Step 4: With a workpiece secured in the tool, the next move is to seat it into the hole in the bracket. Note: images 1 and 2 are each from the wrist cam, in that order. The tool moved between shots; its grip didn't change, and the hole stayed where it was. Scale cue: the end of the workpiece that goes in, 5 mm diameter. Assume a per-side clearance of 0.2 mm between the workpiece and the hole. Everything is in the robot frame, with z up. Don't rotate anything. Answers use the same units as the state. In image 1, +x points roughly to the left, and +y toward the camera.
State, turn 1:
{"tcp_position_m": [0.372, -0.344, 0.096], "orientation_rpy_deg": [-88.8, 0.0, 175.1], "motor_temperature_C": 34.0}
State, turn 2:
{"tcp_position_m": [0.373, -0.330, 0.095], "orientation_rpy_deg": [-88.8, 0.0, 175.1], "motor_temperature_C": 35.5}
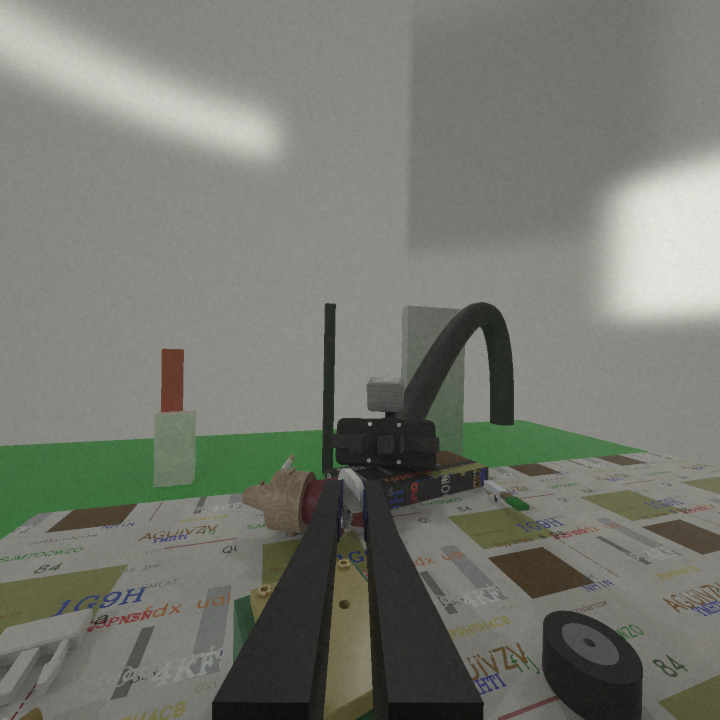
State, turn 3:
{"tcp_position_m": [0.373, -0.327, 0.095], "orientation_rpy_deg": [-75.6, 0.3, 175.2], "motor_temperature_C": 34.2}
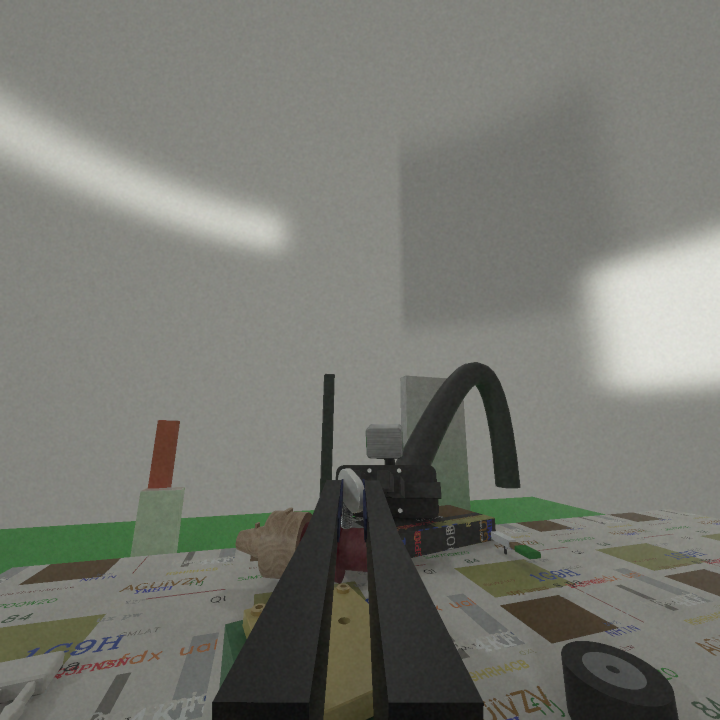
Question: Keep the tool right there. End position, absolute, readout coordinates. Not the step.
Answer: [0.373, -0.327, 0.095]
